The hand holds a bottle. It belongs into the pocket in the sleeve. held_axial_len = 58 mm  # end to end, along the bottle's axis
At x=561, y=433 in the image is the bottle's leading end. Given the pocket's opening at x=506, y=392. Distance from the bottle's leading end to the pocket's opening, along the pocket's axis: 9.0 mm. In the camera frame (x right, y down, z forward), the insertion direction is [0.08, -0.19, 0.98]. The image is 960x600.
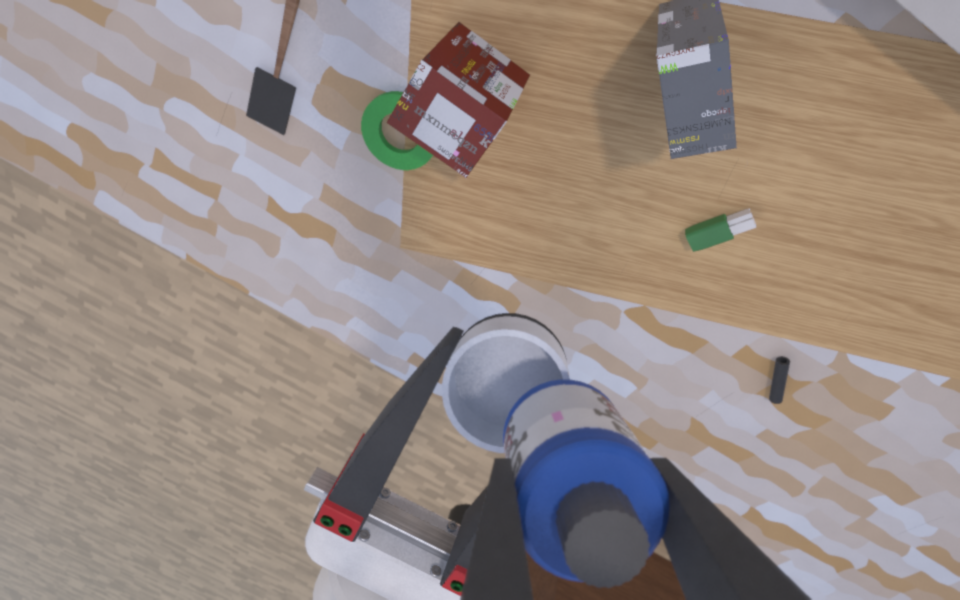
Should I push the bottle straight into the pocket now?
No. Swing the bottle's rear end 6° left, pivoting on its leading end. Move the bottle 16.2 mm left and 9.0 mm to the near side. Then push it straight in.
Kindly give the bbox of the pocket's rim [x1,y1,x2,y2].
[448, 336, 564, 447]
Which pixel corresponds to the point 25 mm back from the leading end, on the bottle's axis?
x=577, y=473
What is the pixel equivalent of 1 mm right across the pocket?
3.3
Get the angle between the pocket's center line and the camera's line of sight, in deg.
19
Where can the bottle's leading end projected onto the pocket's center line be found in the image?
x=504, y=403
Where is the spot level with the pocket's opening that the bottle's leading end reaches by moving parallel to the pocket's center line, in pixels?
x=560, y=421
